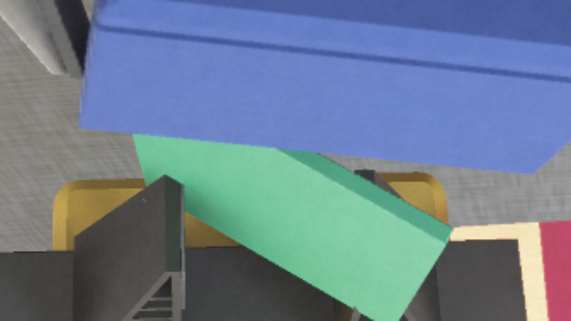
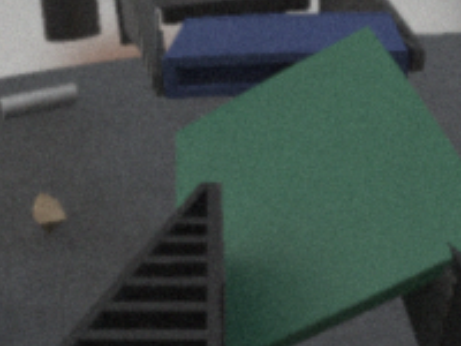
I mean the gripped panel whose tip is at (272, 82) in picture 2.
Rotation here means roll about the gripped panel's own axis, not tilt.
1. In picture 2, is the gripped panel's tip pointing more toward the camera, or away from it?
Away
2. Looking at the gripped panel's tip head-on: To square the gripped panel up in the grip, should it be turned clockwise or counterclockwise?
Counterclockwise
